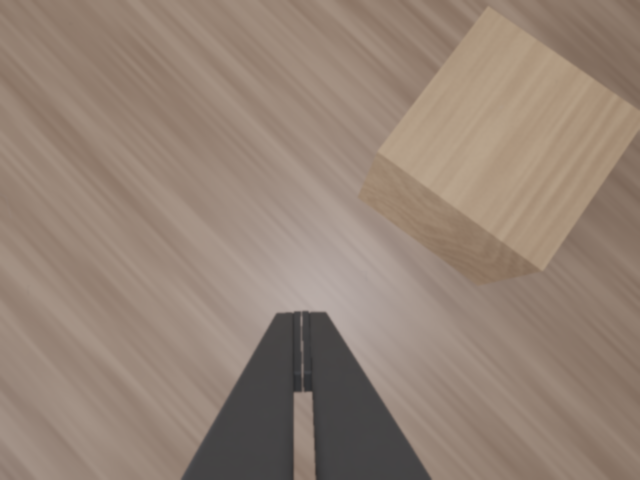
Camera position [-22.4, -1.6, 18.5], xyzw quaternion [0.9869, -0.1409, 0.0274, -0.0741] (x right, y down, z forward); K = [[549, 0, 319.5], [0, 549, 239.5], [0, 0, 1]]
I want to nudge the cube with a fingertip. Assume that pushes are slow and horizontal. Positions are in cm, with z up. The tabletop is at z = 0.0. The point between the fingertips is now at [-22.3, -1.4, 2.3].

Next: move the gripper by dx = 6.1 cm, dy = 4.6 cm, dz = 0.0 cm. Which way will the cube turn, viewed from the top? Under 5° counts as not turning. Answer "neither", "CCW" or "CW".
CW

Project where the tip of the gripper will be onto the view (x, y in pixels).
[447, 120]

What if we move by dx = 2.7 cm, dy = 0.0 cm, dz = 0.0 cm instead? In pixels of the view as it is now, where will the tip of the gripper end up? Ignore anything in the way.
[387, 293]

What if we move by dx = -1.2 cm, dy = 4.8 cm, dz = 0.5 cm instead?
[217, 171]

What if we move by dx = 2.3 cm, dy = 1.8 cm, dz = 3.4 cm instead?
[371, 217]

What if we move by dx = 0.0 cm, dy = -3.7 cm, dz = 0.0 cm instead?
[337, 446]

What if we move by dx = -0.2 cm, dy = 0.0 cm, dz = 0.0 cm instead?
[293, 321]
